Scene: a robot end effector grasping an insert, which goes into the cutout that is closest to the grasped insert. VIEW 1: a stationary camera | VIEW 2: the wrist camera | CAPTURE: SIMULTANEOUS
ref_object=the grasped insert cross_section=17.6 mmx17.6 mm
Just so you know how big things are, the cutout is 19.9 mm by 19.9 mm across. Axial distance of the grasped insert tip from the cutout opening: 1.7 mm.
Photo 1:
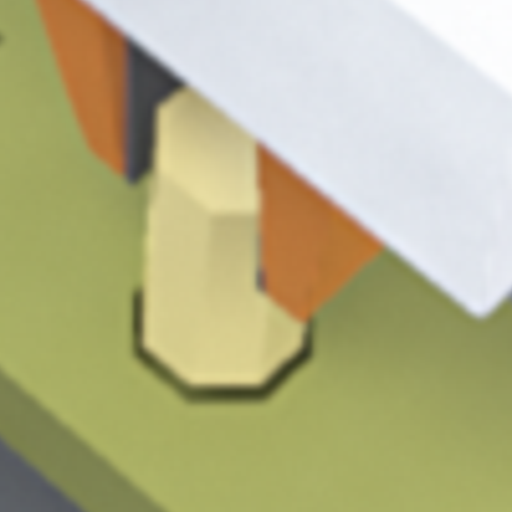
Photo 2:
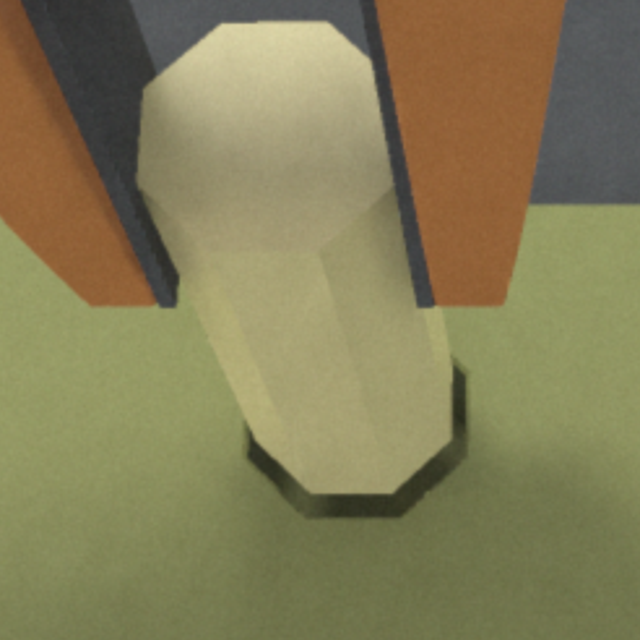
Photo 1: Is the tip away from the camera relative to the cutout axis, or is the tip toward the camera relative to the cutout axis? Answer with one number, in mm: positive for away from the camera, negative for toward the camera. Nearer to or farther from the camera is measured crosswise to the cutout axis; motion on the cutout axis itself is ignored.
-0.1
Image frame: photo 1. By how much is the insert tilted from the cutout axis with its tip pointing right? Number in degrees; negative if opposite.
0
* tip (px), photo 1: (221, 316)
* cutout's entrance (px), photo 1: (222, 323)
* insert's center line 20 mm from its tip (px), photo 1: (233, 222)
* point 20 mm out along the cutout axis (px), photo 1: (233, 229)
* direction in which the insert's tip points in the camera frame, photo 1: [-0.08, 0.51, 0.86]
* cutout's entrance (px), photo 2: (356, 414)
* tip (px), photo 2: (354, 403)
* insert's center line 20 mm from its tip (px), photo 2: (313, 274)
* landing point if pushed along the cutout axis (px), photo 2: (357, 412)
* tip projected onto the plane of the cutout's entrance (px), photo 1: (221, 324)
